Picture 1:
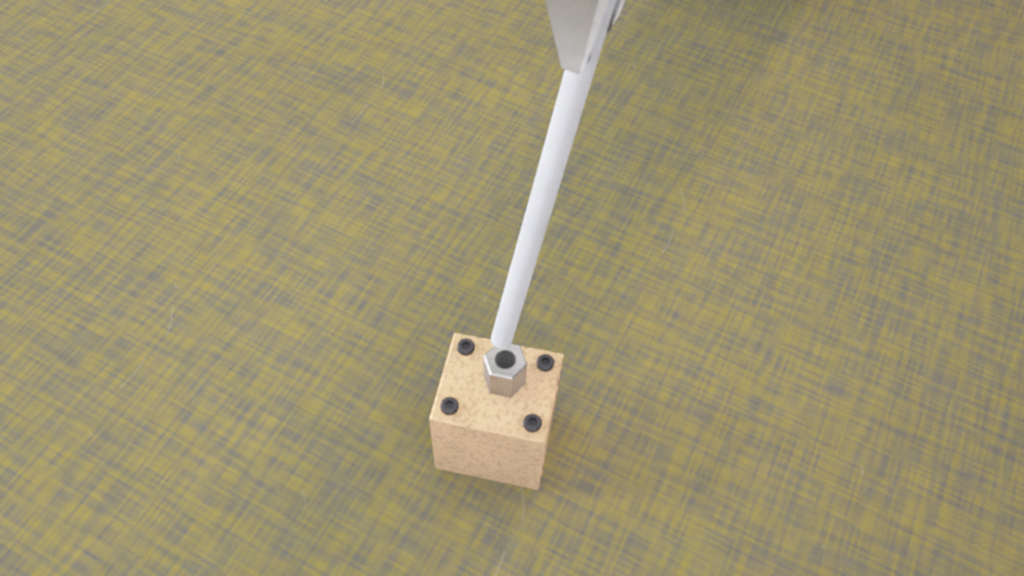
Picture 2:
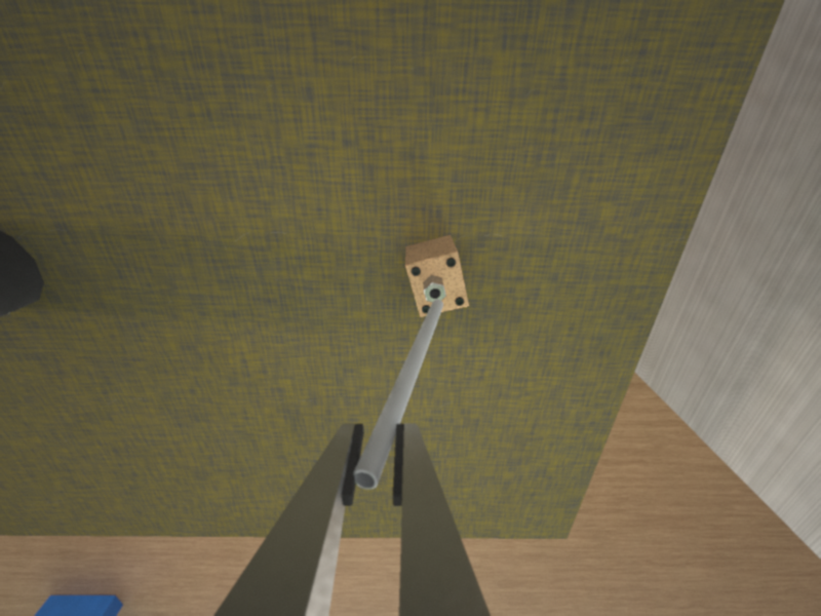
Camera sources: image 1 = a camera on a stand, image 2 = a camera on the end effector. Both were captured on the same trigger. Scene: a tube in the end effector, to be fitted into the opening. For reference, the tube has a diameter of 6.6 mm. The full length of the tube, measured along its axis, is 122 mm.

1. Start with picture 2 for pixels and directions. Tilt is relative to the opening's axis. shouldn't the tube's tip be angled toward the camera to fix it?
yes

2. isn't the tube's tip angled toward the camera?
no

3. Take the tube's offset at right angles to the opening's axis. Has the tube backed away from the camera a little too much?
Yes

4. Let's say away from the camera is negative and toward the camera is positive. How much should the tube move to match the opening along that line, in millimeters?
+1 mm

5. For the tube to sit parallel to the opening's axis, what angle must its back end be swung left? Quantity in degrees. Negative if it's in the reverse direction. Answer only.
-12

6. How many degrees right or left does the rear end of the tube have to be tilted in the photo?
12° right.

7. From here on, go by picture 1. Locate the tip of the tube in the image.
(501, 340)

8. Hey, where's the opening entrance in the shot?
(505, 359)

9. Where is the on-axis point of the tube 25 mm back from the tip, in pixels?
(517, 286)

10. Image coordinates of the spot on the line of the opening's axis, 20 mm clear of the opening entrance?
(506, 327)

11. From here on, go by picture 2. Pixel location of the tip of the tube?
(437, 304)

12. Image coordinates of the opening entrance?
(435, 293)

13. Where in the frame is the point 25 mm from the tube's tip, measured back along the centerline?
(430, 321)

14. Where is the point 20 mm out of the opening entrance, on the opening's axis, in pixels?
(437, 307)

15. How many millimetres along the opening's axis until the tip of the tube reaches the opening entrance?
13 mm

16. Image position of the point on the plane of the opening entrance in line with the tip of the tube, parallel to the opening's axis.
(436, 295)

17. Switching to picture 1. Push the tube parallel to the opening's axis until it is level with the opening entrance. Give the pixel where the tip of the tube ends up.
(500, 359)

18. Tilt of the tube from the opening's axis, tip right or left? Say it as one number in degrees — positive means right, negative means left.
-9

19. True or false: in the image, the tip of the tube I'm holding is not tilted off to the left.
False
